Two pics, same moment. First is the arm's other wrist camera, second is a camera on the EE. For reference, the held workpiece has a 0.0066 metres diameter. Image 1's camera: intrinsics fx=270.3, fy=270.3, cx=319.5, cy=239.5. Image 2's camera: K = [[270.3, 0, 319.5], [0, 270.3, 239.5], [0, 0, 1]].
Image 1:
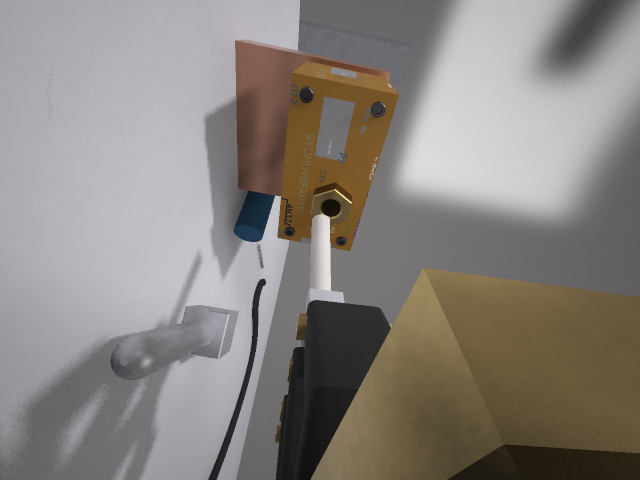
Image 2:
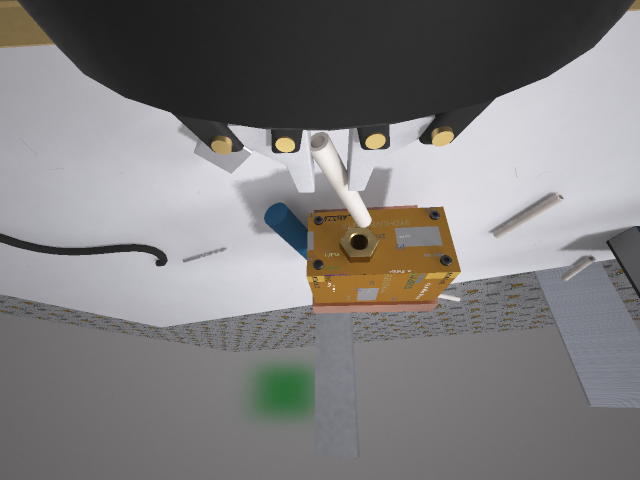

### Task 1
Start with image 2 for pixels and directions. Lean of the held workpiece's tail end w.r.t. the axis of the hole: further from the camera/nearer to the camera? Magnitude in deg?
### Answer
10 deg nearer

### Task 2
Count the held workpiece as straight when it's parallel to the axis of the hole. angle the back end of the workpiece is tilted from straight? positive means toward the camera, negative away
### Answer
+10°

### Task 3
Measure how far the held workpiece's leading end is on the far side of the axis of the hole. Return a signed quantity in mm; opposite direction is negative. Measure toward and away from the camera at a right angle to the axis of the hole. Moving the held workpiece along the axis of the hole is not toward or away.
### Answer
+4

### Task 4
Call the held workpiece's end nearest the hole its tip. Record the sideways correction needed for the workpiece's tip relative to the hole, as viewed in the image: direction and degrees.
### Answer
Left, 16°

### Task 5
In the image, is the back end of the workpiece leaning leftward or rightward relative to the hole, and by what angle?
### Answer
Leftward, 16°
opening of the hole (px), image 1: (330,209)
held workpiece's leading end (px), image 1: (320,220)
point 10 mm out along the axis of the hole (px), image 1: (329,223)
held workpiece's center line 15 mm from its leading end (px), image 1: (320,255)
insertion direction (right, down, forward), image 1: [0.08, -0.61, 0.79]
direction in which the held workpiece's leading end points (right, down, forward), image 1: [0.01, -0.83, 0.56]
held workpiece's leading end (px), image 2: (363,220)
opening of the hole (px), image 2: (359,241)
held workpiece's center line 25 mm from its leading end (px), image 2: (346,190)
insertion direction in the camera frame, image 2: [0.09, 0.49, 0.87]
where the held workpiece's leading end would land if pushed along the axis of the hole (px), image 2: (362,234)
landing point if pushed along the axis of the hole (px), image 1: (323,204)

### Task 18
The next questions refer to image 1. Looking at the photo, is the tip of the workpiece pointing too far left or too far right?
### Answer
It's pointing too far left.

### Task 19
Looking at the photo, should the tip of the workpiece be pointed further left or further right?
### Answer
It should be pointed further right.
